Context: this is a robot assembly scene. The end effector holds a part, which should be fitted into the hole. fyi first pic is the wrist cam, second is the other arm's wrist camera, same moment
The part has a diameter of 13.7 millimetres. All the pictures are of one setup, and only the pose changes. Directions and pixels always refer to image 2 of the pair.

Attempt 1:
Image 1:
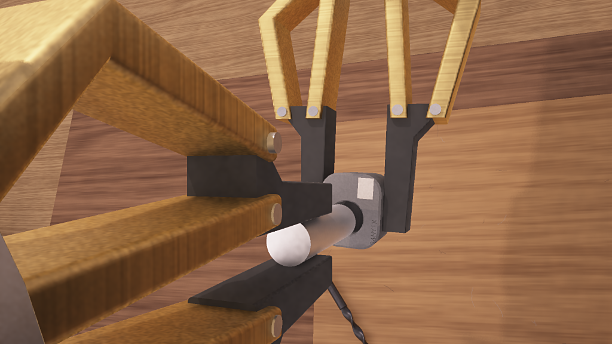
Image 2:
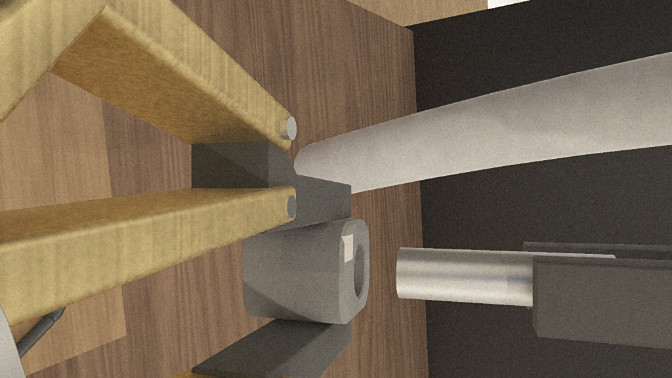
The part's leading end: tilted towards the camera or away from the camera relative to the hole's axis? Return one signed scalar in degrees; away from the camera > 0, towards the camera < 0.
0
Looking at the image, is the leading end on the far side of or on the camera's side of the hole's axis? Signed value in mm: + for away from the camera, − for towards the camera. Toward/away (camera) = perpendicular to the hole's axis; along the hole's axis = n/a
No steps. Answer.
0
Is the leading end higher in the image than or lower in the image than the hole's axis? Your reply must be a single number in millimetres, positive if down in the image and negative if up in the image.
0
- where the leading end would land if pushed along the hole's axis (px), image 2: (360, 270)

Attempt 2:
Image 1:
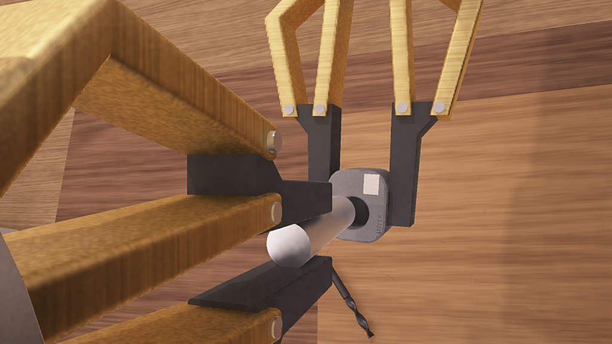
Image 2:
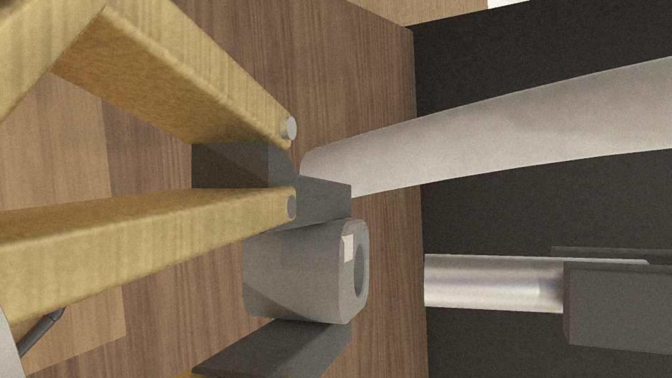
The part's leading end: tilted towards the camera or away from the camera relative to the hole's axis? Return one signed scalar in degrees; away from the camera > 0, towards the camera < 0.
-3
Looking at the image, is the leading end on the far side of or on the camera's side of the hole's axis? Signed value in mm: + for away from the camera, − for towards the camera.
-2
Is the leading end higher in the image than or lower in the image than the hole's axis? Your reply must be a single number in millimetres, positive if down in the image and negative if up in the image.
2
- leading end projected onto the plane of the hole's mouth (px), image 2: (358, 276)

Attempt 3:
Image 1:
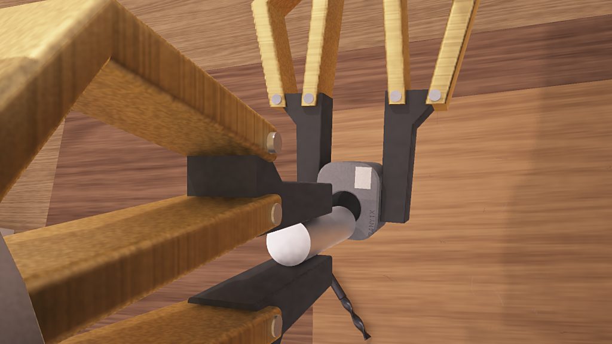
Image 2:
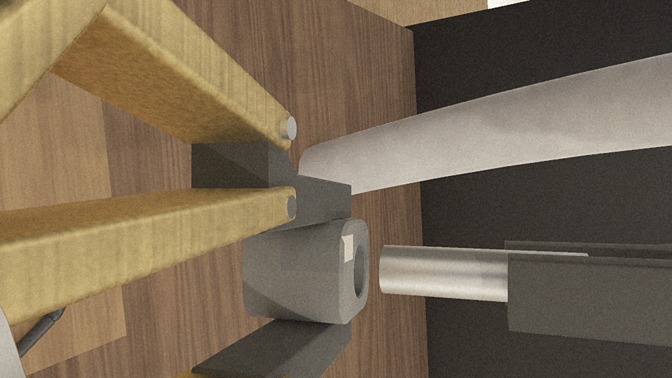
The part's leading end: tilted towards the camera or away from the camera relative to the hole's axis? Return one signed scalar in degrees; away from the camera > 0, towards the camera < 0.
2
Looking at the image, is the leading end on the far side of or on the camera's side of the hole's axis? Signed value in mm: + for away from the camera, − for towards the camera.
5
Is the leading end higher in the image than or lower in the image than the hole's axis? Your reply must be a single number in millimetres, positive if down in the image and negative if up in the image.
-1
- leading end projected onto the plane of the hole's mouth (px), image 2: (364, 267)

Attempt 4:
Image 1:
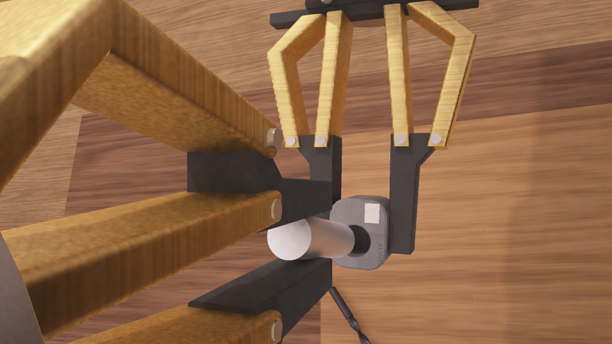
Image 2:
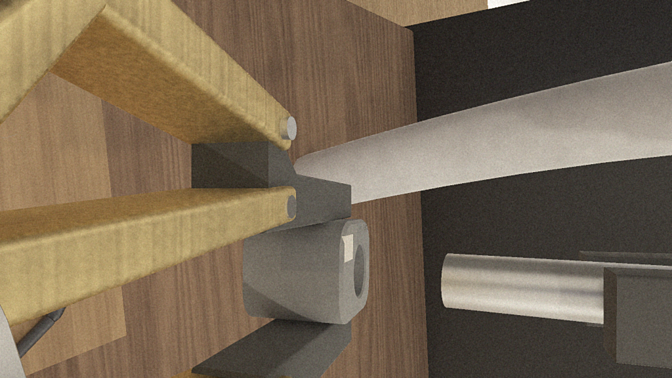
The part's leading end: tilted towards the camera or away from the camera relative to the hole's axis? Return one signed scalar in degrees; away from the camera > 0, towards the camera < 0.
10
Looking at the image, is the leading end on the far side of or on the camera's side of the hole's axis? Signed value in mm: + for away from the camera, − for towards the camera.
-4
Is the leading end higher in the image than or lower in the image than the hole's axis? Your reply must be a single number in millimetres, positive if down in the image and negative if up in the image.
1
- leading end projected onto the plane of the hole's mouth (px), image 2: (356, 275)

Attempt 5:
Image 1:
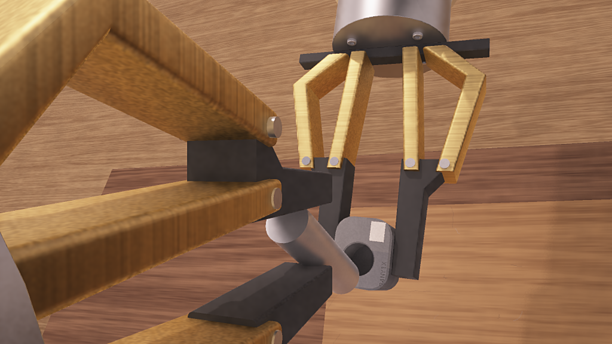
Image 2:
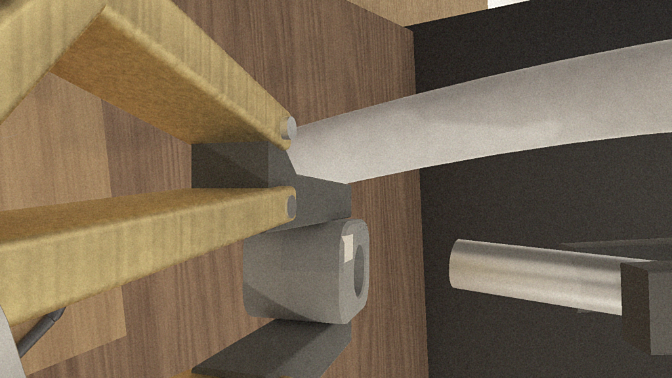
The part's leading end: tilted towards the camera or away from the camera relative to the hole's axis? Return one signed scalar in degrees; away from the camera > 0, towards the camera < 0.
15
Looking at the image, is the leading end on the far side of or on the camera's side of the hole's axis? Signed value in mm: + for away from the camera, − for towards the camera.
8
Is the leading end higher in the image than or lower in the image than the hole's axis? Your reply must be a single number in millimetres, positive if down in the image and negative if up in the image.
-3
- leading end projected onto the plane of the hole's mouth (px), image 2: (366, 259)
